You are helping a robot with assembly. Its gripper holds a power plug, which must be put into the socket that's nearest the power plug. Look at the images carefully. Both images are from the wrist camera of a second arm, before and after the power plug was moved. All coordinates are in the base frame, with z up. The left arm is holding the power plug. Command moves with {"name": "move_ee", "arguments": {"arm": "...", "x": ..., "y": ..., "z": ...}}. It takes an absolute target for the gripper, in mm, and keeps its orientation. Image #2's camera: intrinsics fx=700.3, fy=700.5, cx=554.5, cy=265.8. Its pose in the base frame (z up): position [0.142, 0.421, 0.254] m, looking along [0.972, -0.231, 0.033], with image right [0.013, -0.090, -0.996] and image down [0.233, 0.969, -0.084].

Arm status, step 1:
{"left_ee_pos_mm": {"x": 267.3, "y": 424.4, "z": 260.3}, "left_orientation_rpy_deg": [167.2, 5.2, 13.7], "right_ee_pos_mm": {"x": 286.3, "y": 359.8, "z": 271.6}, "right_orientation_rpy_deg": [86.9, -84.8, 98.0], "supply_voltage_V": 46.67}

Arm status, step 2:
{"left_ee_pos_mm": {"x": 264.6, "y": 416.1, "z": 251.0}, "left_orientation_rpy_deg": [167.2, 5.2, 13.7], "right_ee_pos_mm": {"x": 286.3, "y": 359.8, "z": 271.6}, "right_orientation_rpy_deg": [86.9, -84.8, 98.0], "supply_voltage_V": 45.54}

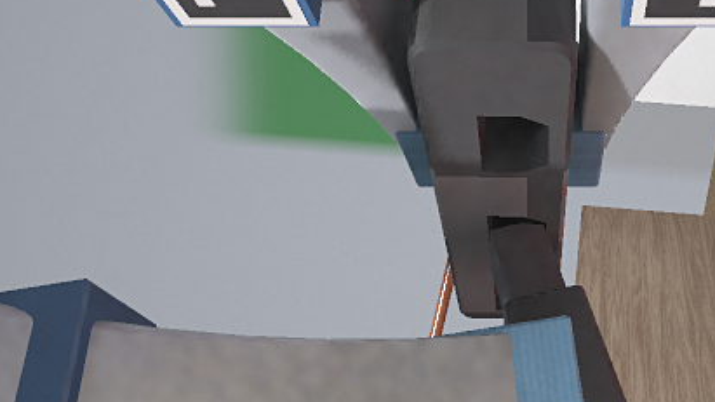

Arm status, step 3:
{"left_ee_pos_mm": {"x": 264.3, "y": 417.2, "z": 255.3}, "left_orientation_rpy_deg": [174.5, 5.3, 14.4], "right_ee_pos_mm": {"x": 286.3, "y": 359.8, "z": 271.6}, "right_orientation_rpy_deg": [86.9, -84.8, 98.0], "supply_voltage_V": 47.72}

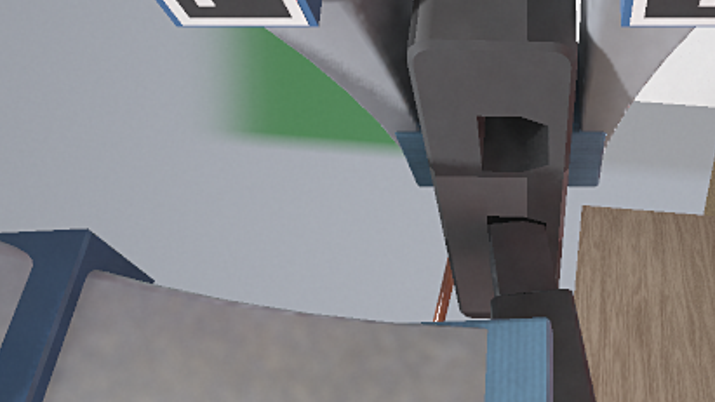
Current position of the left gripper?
{"x": 264.3, "y": 417.2, "z": 255.3}

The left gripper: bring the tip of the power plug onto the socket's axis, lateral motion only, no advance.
{"name": "move_ee", "arguments": {"arm": "left", "x": 264.4, "y": 417.2, "z": 255.2}}

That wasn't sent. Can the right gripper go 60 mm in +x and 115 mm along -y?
{"name": "move_ee", "arguments": {"arm": "right", "x": 346.3, "y": 244.8, "z": 271.6}}
